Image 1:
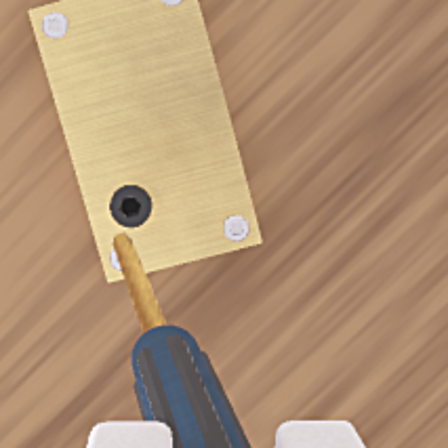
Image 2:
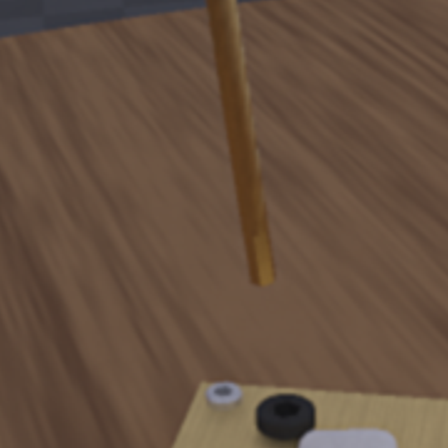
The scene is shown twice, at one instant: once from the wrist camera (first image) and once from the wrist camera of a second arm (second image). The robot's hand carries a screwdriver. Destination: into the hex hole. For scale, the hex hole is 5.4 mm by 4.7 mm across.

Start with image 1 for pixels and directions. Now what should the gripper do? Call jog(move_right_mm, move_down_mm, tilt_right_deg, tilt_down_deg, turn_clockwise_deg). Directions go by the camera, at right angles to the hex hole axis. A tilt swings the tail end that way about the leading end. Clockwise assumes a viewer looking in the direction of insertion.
jog(1.3, -3.9, -7, -2, 2)
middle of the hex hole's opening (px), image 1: (130, 207)
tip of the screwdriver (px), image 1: (121, 241)
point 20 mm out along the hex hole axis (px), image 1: (127, 221)
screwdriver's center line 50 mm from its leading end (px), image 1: (145, 303)
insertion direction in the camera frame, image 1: [0.05, -0.33, 0.94]
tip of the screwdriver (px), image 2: (263, 280)
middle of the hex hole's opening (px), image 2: (285, 408)
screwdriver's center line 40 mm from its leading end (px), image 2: (230, 60)
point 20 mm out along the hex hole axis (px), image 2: (281, 306)
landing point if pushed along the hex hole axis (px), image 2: (268, 399)
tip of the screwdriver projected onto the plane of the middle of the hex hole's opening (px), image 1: (125, 222)

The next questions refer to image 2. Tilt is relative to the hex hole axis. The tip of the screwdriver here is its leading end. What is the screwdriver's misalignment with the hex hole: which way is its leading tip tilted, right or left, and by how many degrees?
Right, 5.4 degrees

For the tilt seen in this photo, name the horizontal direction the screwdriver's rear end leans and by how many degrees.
Left, 5.4°
